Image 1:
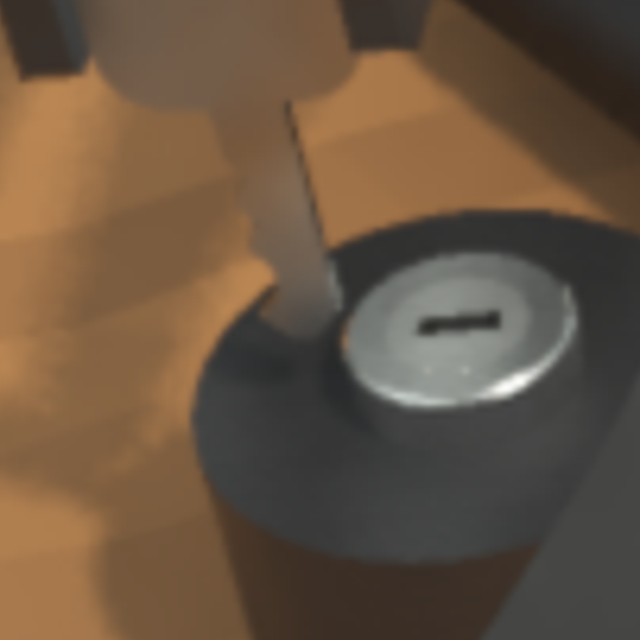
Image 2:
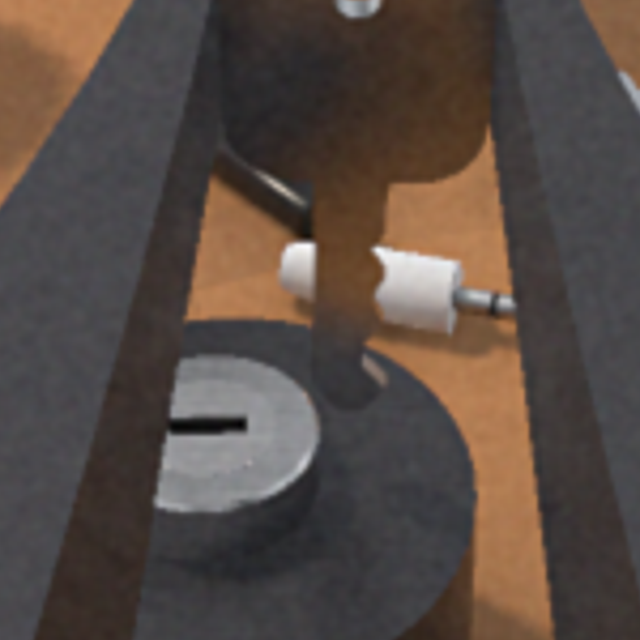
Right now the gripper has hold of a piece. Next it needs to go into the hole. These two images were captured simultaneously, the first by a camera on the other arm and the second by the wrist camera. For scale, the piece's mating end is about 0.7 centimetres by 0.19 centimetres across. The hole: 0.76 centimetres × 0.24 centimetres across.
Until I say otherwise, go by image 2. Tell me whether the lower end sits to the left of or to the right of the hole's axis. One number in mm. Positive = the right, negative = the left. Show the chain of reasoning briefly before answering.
Lower end at (348, 404), hole at (208, 425)
Gap along the axis ≈ 1.5 mm
Pushed straight in, it lands at (349, 416)
Its miss has a component of 141.1 px to the right
Scale that way ≈ 10.46 px/mm
Offset = 141.1 / 10.46 = 13.5 mm
Final answer: +13.5
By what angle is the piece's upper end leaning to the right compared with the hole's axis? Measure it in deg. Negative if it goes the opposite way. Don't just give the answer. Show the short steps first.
Lower end at (348, 404)
30 mm back along its center line: (354, 137)
If it were straight, that would be at (347, 131)
The difference has a component of 6.6 px to the right
At about 11.41 px/mm, that's 6.6 / 11.41 = 0.6 mm
Its upper end leans asin(0.6 / 30) = 1° that way, so its lower end points to the left
Final answer: +1
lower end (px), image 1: (307, 332)
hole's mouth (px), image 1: (458, 324)
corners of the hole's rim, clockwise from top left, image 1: (417, 319), (500, 311), (499, 328), (416, 336)
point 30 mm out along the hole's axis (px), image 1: (402, 59)
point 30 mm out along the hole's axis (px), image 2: (194, 154)
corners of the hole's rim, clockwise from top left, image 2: (169, 417), (248, 416), (247, 433), (167, 435)
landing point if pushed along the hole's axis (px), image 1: (310, 344)
